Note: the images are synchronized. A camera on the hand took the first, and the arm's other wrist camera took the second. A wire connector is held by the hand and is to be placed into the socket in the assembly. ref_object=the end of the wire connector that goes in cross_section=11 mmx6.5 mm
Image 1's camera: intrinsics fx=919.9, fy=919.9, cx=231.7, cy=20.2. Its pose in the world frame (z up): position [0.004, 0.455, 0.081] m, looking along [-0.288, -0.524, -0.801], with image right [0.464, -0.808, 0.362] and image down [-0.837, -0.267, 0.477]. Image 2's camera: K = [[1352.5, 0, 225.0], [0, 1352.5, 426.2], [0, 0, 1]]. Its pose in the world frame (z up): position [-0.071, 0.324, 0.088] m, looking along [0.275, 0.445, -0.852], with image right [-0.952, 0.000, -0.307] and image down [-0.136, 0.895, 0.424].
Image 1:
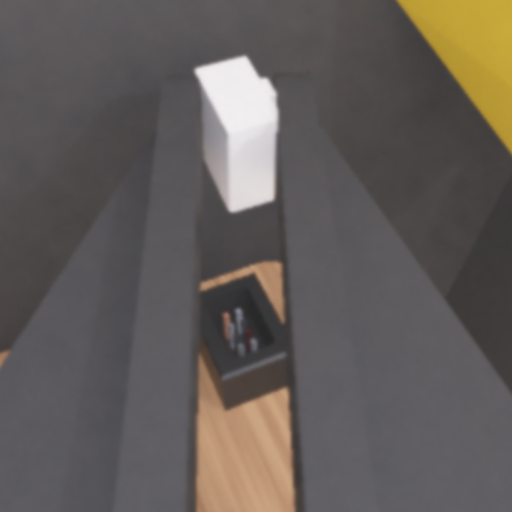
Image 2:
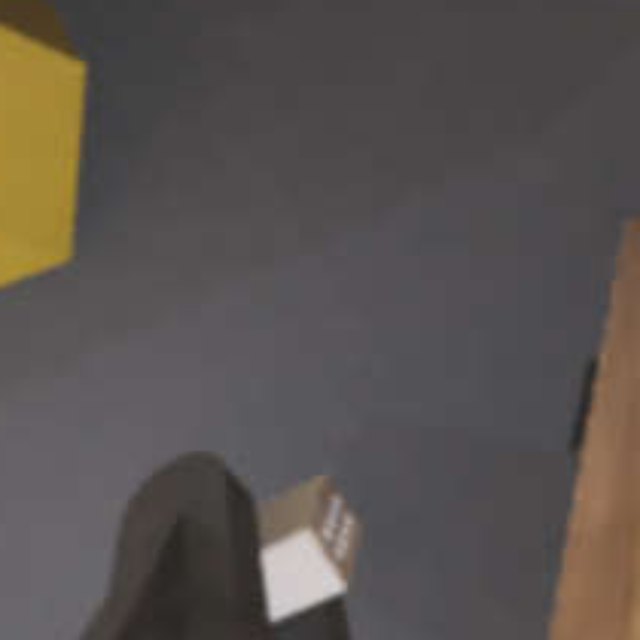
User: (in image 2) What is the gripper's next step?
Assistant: Tilt the wire connector's rear end 7 degrees farther from the camera, pivoting on its leading end. Move the wire connector 4.1 mm down in the image and 2.1 mm closer to the camera. Then guide it straight in.
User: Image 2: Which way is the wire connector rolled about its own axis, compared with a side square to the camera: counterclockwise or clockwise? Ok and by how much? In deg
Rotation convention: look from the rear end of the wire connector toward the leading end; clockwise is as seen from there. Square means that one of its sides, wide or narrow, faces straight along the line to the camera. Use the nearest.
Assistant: Clockwise, 21 degrees
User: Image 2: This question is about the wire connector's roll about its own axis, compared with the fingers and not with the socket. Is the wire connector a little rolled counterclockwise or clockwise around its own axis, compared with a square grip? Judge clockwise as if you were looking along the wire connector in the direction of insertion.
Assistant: Counterclockwise
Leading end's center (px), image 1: (238, 178)
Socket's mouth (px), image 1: (238, 321)
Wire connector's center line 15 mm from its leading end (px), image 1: (237, 97)
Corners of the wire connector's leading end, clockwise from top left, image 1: (202, 156), (245, 144), (275, 200), (229, 214)
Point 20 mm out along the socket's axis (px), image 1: (229, 222)
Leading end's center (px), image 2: (338, 527)
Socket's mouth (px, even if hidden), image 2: (612, 469)
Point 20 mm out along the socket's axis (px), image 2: (387, 560)
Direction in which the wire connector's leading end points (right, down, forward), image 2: [0.83, -0.42, -0.37]
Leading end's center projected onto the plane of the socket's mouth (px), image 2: (596, 417)
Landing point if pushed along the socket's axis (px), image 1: (248, 297)
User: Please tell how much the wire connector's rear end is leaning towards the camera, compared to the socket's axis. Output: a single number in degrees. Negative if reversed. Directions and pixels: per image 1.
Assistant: 6
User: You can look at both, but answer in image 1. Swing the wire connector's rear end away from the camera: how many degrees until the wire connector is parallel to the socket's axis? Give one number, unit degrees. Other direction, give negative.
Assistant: 6
